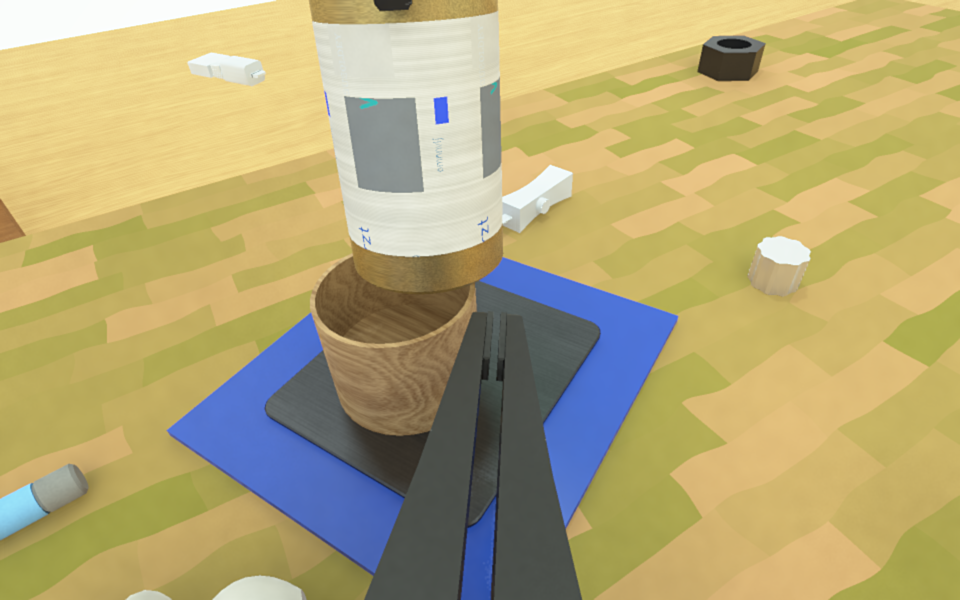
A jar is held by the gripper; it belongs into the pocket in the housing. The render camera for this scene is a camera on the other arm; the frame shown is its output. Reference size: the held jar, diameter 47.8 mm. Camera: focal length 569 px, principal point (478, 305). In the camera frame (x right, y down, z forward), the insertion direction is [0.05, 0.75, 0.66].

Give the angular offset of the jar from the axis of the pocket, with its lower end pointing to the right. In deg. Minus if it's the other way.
-2
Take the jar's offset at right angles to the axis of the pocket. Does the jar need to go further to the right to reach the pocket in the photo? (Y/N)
N
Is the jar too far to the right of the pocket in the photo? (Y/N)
Y
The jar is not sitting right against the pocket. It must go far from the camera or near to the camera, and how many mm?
Near to the camera, by 7.0 mm.
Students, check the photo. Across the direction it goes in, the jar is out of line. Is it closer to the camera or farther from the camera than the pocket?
Farther
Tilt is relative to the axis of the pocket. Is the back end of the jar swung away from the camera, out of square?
Yes
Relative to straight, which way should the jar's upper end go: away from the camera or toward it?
Its upper end should go toward the camera.
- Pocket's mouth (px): (393, 288)
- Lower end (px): (429, 260)
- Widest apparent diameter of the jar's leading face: 135 px
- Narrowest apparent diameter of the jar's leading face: 61 px
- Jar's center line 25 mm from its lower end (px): (422, 186)
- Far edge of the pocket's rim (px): (388, 245)
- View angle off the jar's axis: 63 degrees
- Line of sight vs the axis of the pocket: 51 degrees
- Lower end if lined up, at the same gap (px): (391, 279)
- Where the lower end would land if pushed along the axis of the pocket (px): (431, 269)
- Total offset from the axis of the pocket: 14.7 mm
